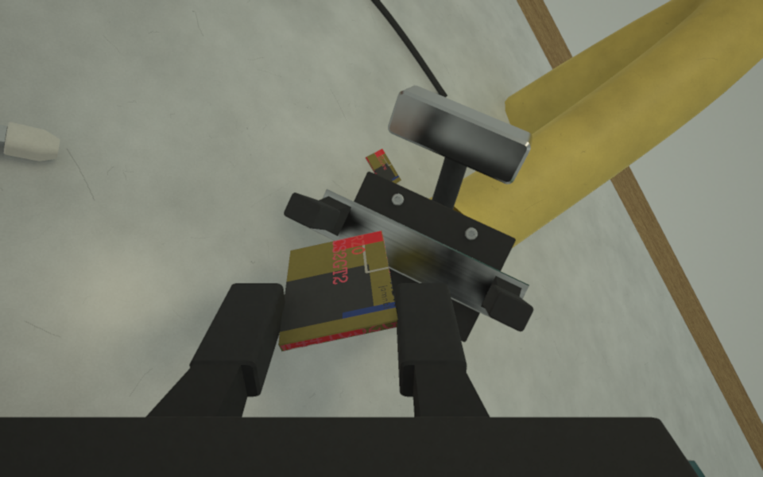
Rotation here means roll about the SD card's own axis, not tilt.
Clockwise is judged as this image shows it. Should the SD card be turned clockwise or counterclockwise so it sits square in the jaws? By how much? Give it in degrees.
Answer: 11.0° clockwise
